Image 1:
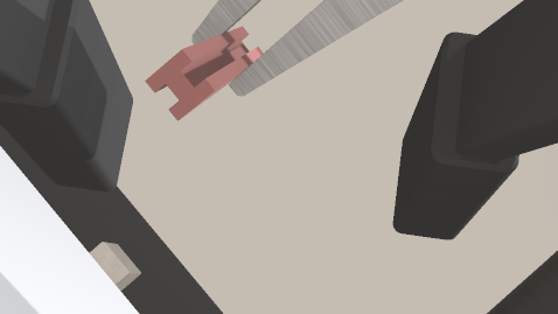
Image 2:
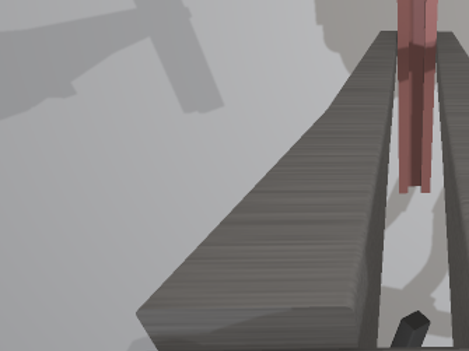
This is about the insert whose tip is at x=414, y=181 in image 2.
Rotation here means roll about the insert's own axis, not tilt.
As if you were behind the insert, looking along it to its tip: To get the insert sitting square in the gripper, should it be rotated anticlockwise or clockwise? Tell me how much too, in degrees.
clockwise, 2°
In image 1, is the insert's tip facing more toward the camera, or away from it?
toward
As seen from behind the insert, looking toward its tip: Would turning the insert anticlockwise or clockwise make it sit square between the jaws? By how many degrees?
clockwise, 2°
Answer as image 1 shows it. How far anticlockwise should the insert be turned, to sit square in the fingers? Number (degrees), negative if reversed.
2
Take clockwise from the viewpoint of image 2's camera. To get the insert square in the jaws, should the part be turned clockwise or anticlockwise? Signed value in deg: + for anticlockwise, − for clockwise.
-2
